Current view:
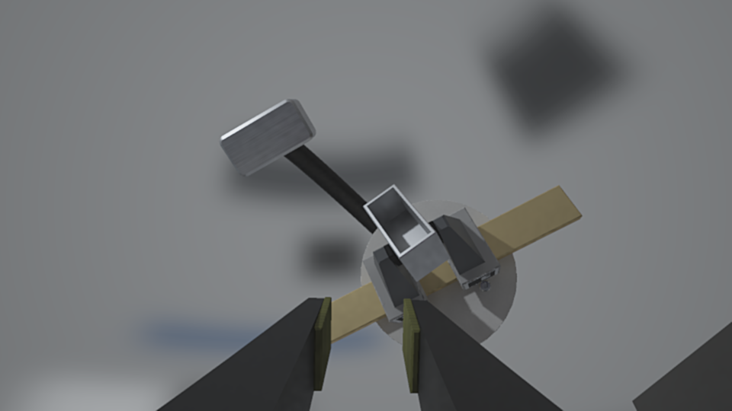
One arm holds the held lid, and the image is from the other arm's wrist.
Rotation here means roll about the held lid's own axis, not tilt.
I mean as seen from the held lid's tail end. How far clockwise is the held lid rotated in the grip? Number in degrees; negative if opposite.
9
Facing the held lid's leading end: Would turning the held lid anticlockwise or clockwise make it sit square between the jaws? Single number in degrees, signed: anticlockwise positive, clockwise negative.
-9
